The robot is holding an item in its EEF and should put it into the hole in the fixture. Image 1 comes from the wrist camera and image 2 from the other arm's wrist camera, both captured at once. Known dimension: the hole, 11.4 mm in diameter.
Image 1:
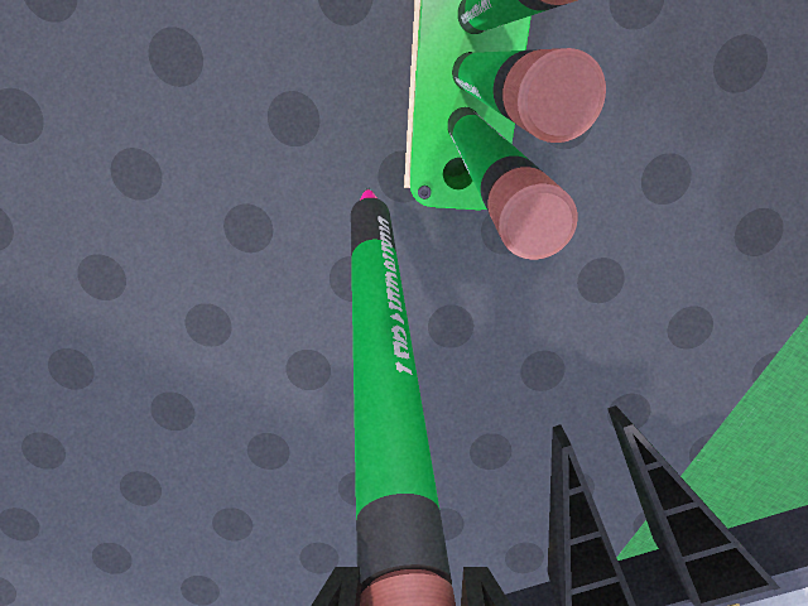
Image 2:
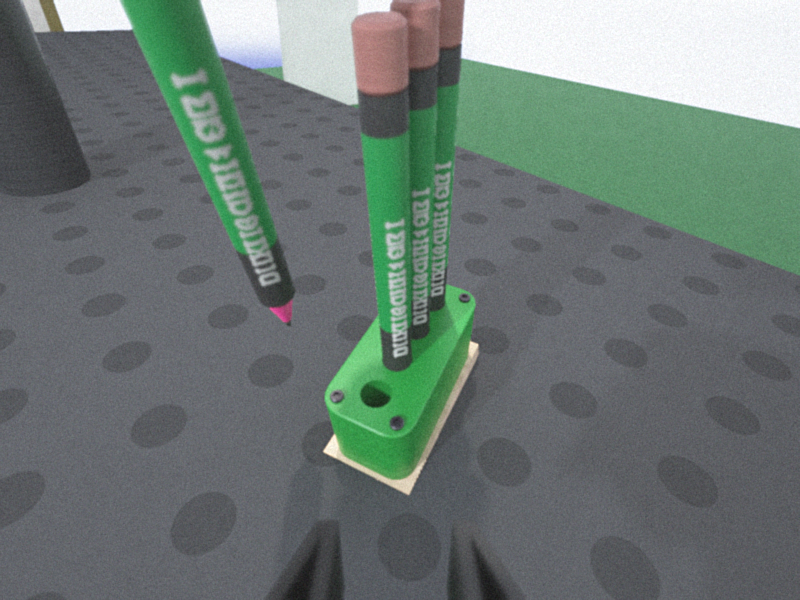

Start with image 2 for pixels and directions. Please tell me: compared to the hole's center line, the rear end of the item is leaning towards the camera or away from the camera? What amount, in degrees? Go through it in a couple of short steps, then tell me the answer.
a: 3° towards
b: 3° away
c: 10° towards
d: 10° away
If it were straight, the item would be seen about 43° from end-on
It's seen about 33° from end-on
Its rear end leans 43 - 33 = 10° towards the camera, so its leading end points away from the camera
=> c
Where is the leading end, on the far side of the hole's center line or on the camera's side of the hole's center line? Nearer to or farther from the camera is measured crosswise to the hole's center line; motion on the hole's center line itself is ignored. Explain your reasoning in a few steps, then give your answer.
Image 2: leading end at (289, 325), hole at (376, 393)
Image 1: leading end at (367, 189), hole at (458, 173)
Let g be the gap along the axis, d the offset away from image 2's camera, and s the offset to the right in image 2
s ≈ -23.3 mm
In image 2 it looks 25.9 mm out along the axis: 0.53 g + 0.84 d + 0.12 s = 25.9
In image 1 it looks -7.0 mm out along the axis: 0.23 g - 0.94 d - 0.25 s = -7.0
Solving: g = 23.4 mm, d = 19.4 mm
=> far side
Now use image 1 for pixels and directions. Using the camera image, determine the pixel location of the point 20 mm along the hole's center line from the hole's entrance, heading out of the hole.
(464, 187)
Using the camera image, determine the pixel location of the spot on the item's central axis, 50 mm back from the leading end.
(375, 274)
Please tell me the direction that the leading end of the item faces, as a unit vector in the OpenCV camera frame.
[-0.11, -0.58, 0.81]
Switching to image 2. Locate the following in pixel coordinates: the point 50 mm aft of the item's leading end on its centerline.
(247, 219)
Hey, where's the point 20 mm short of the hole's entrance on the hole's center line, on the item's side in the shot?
(372, 359)
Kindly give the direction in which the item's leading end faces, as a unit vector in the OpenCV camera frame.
[-0.01, 0.57, 0.82]
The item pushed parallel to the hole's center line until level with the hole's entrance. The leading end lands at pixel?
(302, 366)
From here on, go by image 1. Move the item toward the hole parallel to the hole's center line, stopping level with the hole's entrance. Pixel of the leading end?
(373, 173)
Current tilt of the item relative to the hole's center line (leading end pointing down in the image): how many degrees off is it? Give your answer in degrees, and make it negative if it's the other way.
-9
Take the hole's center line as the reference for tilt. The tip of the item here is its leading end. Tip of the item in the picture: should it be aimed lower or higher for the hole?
lower
